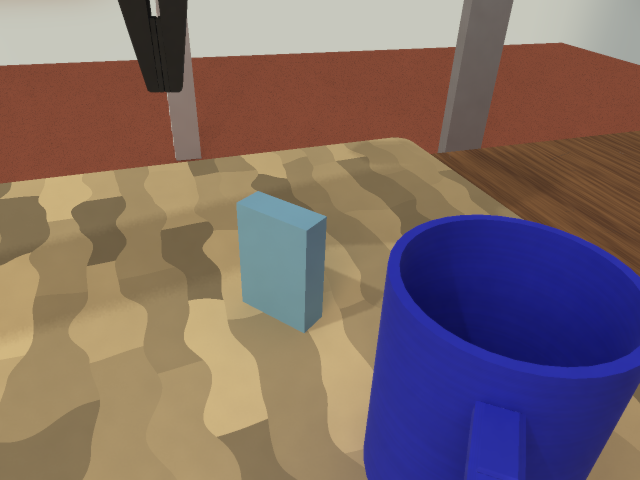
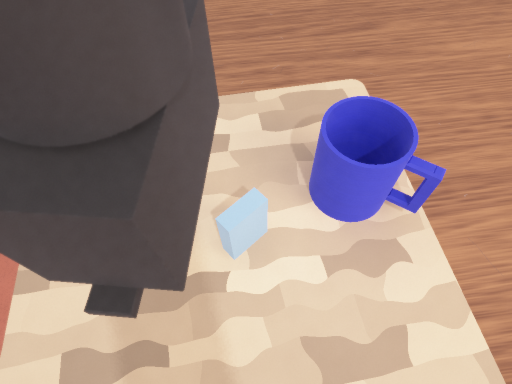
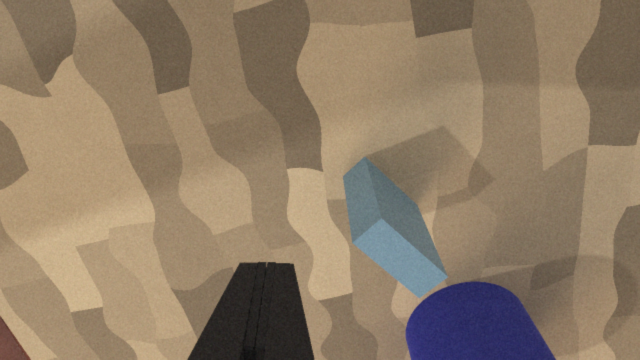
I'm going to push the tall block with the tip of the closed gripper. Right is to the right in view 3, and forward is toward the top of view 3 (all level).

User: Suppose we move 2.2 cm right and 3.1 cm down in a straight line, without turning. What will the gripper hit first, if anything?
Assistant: Nothing
